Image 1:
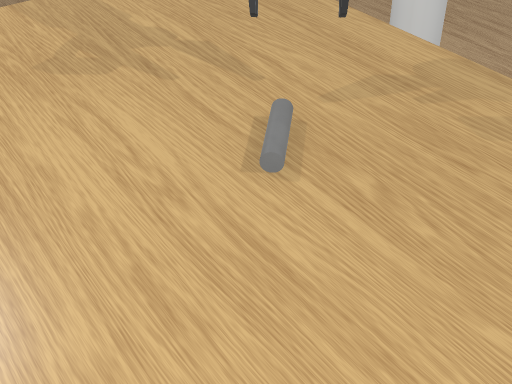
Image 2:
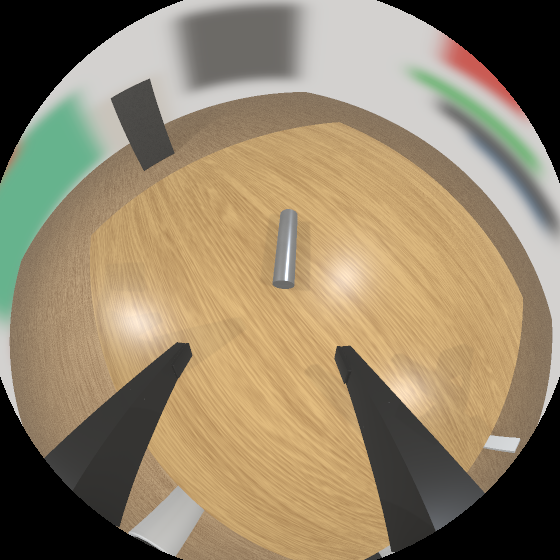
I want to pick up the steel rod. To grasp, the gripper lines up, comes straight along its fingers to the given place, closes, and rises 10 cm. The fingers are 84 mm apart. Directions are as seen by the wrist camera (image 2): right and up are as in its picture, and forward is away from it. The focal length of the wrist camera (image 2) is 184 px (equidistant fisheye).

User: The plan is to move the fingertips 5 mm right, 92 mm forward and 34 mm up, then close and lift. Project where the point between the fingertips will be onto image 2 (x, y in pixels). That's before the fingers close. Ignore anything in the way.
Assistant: (274, 286)

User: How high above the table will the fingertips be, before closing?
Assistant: 9 mm

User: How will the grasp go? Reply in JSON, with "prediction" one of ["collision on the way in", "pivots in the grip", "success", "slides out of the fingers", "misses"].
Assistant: {"prediction": "slides out of the fingers"}

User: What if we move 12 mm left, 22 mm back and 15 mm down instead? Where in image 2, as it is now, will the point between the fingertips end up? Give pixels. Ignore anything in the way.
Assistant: (233, 397)

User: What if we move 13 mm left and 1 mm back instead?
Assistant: (236, 354)

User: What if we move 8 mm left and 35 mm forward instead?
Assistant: (254, 335)

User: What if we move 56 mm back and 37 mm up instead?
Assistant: (231, 296)
